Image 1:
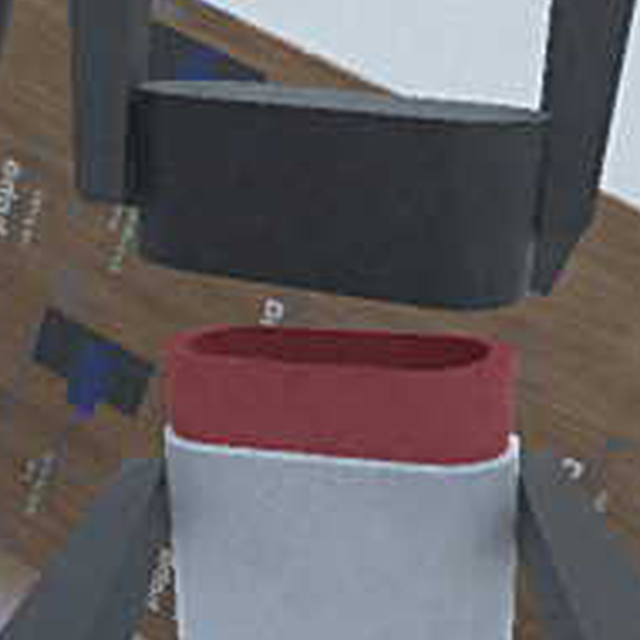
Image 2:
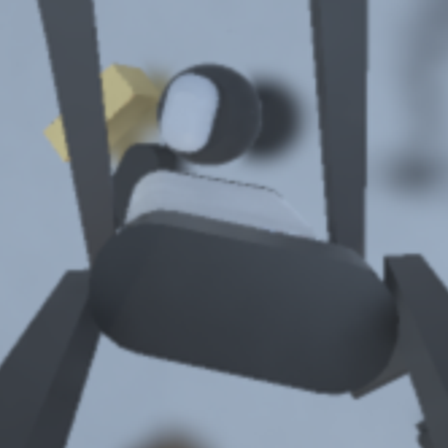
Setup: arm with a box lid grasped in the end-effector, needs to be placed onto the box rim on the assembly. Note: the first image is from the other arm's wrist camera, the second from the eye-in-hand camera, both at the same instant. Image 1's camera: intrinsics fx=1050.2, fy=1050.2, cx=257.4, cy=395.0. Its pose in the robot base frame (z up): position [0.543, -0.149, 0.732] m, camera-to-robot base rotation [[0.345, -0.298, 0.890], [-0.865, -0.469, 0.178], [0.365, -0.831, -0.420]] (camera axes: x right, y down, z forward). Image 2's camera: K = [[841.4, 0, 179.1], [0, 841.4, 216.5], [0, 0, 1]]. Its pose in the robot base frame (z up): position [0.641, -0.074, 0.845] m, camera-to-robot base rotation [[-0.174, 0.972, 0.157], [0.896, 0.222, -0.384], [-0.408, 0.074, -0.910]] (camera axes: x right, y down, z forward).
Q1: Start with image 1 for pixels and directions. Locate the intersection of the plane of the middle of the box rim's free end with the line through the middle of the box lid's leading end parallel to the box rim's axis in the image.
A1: (326, 351)
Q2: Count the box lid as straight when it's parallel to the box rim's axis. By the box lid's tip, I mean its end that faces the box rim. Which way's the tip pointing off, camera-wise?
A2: Away from the camera.
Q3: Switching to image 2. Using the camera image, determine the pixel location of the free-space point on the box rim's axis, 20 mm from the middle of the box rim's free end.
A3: (243, 309)
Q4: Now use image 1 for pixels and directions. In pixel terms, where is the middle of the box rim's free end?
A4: (333, 345)
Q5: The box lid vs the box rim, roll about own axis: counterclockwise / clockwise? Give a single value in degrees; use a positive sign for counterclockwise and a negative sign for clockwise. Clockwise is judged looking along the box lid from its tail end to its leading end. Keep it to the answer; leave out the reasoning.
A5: -1
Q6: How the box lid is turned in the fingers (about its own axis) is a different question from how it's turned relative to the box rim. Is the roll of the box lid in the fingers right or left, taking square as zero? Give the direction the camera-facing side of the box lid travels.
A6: left
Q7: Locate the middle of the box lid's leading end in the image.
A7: (324, 269)
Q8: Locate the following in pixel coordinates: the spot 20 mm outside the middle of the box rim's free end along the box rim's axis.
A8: (329, 202)
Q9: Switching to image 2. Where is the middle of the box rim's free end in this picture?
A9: (234, 284)
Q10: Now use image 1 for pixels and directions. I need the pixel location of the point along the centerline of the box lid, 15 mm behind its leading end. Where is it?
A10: (333, 156)
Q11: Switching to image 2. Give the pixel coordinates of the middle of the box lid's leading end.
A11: (242, 284)
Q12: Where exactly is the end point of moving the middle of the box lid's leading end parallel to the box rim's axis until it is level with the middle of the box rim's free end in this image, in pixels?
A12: (237, 271)
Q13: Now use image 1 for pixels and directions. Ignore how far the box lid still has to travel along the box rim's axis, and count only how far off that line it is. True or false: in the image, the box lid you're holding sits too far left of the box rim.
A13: True
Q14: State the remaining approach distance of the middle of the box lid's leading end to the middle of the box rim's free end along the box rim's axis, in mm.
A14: 11.4 mm
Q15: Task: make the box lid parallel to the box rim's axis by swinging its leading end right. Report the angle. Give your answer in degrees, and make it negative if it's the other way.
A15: 5
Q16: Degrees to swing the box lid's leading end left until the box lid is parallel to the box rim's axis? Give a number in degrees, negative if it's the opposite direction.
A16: -5
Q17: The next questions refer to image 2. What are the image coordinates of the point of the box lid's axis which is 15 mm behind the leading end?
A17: (241, 300)
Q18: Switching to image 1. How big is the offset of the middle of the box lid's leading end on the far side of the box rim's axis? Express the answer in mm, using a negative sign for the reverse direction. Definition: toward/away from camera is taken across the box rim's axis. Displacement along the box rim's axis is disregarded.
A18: -2.7
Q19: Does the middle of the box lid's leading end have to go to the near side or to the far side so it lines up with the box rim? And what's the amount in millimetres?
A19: far side, 2.7 mm
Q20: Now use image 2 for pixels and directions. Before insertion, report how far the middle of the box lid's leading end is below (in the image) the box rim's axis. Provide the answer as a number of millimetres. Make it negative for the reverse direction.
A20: -2.8
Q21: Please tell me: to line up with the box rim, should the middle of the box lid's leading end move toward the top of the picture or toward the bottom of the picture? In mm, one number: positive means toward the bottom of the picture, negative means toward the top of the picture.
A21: 2.8
